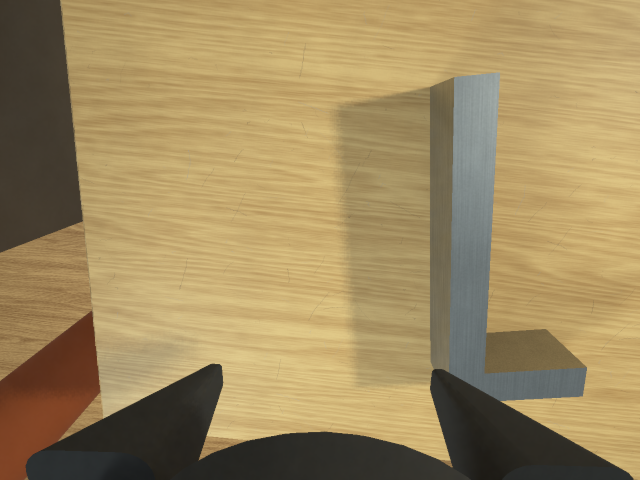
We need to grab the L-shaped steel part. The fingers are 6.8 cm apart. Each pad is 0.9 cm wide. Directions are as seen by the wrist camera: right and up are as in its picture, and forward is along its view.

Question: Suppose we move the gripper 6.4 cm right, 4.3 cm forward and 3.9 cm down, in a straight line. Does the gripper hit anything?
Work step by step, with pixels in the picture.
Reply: Path of the gripper's tip: [326, 377] to [467, 428]
Height above the table: 7.8 cm to 4.7 cm
Nothing is in the way.
Answer: No
